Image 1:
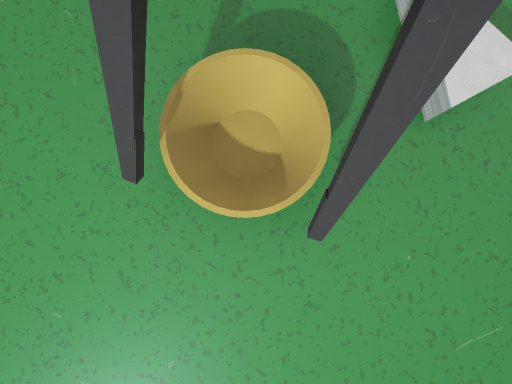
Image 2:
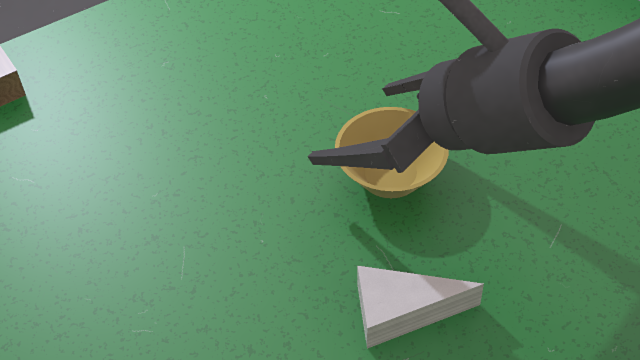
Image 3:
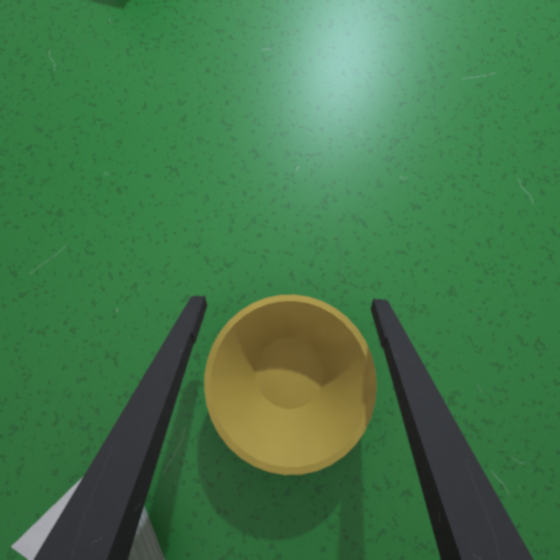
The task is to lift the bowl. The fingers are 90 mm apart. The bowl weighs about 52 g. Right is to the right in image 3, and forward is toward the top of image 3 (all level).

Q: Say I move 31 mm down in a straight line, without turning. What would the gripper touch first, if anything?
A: The bowl
